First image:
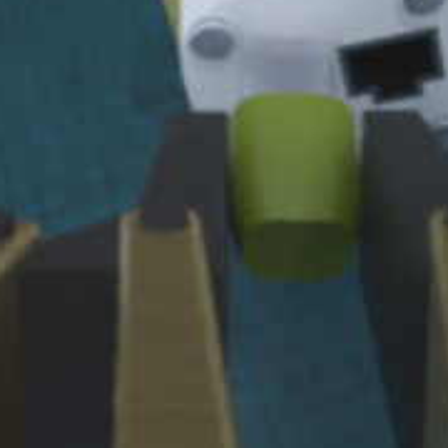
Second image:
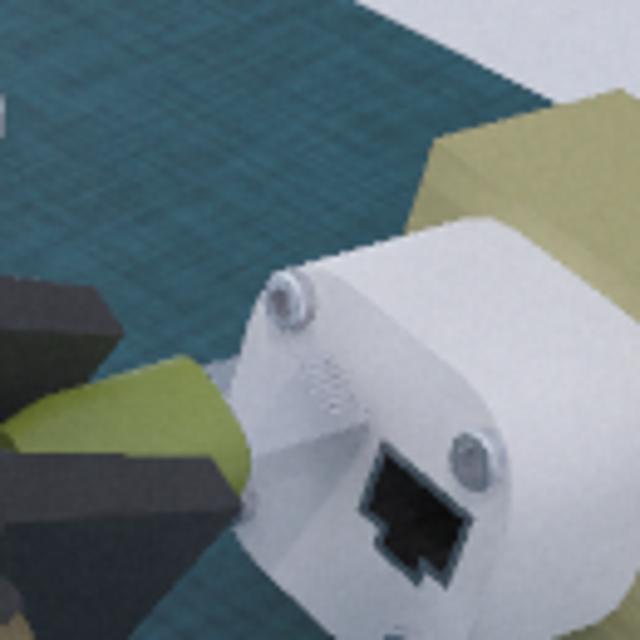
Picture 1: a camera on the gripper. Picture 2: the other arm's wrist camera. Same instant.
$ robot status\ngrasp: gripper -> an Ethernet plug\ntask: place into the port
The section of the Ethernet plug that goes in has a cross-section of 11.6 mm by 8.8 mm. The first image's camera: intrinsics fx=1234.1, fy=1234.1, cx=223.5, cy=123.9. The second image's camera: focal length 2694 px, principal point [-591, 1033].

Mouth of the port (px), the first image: [391, 63]
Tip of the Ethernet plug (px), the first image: [287, 58]
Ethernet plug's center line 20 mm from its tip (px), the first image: [292, 154]
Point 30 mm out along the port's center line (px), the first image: [426, 202]
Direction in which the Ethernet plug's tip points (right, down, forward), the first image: [0.01, -0.65, 0.76]
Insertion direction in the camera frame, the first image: [-0.03, -0.60, 0.80]
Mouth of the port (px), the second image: [414, 513]
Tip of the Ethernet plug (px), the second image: [332, 397]
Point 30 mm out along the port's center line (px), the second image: [165, 594]
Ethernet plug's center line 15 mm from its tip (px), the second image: [204, 436]
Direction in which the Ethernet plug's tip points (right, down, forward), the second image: [0.92, -0.31, 0.22]
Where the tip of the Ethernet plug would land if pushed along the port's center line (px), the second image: [340, 394]
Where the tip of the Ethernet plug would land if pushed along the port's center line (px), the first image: [286, 54]

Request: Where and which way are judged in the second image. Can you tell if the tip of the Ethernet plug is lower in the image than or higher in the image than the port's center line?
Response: Higher

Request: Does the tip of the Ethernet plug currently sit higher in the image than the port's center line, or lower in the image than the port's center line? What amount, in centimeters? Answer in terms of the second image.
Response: 1.35 cm higher

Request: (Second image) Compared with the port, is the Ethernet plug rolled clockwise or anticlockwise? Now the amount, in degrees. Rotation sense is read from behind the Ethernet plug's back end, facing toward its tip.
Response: 15° clockwise

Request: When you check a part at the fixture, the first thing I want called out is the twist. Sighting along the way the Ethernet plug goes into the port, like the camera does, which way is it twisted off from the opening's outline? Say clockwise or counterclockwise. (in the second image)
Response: clockwise

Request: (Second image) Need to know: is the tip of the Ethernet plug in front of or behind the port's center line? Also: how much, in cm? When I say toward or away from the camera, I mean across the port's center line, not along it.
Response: 0.61 cm behind

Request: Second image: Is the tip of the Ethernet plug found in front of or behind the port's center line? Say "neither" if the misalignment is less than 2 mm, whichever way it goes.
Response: Behind

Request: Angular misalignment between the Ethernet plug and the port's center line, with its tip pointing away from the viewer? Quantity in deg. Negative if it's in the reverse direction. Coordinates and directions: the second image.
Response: -4

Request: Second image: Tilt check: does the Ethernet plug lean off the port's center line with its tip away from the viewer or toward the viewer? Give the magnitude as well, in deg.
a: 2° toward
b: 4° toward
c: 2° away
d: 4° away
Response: b
